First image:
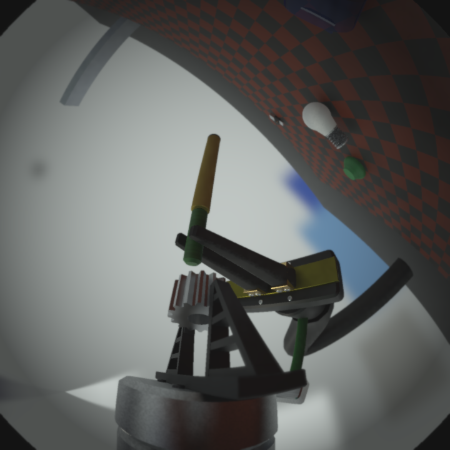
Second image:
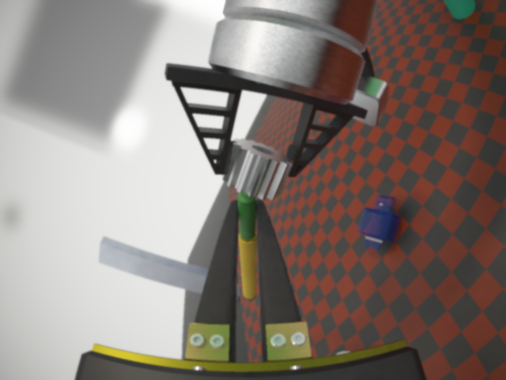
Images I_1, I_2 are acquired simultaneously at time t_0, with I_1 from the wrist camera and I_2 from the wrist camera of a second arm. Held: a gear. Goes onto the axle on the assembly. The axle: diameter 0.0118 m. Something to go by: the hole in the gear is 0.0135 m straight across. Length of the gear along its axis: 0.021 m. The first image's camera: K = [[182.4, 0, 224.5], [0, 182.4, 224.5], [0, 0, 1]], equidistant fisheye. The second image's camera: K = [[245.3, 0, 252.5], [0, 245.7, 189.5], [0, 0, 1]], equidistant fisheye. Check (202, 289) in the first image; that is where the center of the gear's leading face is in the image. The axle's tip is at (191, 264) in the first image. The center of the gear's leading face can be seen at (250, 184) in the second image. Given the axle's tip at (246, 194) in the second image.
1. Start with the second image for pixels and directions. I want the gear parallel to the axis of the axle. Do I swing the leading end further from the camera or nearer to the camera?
further
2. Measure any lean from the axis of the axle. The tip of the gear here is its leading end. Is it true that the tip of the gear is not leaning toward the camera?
No
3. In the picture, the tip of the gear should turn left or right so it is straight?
right
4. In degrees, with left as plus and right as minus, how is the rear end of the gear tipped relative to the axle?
-20°
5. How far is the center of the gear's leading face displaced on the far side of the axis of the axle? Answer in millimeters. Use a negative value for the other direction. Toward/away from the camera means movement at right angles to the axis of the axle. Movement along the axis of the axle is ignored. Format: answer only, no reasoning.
-9
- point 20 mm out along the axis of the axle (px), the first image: (187, 295)
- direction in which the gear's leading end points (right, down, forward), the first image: [-0.01, -0.54, 0.84]
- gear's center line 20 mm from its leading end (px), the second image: (262, 152)
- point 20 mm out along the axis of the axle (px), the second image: (246, 168)
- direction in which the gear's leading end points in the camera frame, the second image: [-0.33, 0.87, 0.36]
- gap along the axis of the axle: 15 mm
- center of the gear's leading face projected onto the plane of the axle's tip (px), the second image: (250, 203)
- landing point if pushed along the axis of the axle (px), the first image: (204, 267)
